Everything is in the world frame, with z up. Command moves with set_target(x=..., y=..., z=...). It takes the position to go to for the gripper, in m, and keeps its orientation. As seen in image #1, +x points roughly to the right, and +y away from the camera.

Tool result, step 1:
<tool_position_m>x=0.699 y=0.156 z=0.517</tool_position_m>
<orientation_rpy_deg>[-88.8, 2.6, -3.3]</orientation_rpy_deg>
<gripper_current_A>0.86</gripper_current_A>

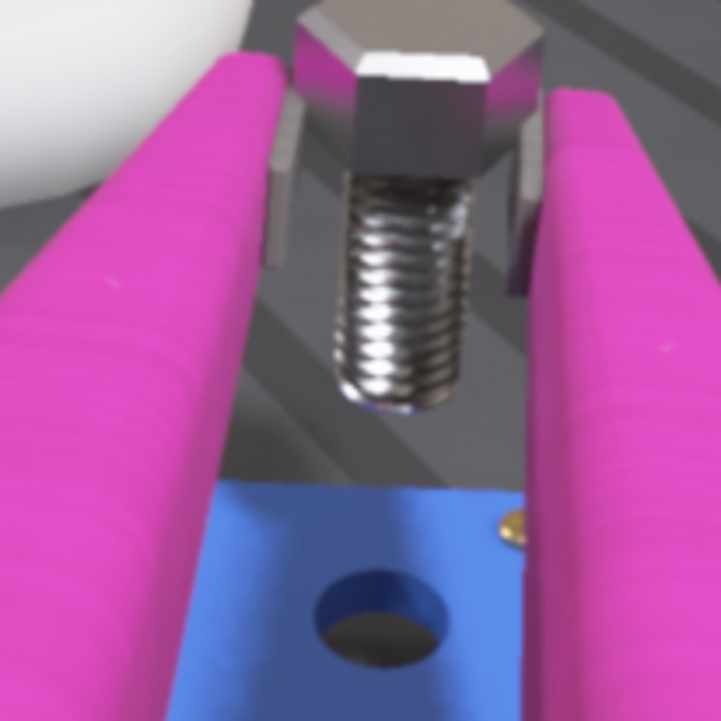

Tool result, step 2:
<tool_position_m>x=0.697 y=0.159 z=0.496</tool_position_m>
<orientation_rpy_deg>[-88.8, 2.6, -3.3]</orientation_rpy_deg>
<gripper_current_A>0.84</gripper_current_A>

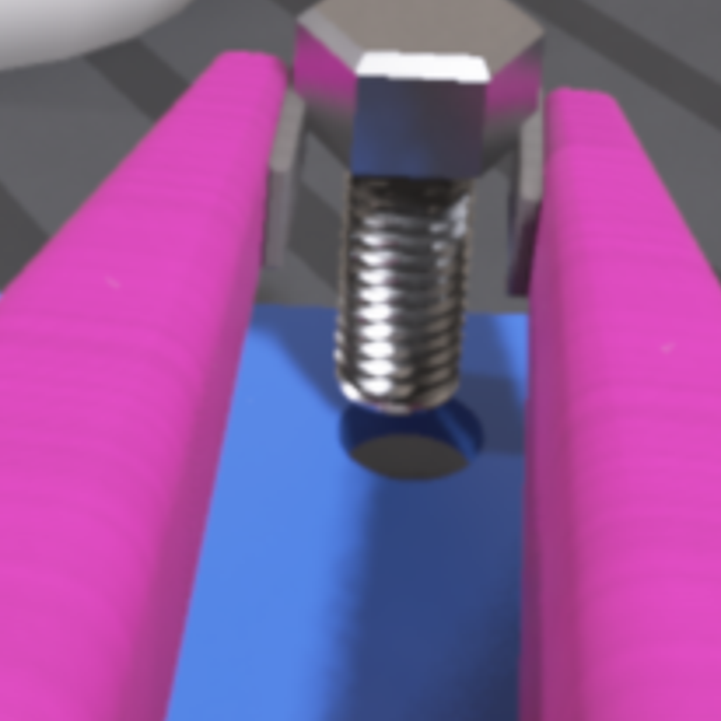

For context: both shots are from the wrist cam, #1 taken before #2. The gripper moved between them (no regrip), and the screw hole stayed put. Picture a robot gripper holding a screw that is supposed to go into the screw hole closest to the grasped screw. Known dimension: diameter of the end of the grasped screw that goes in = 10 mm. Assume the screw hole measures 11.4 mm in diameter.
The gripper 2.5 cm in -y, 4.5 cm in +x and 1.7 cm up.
set_target(x=0.742, y=0.134, z=0.513)

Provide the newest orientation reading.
[-88.8, 2.6, -3.3]
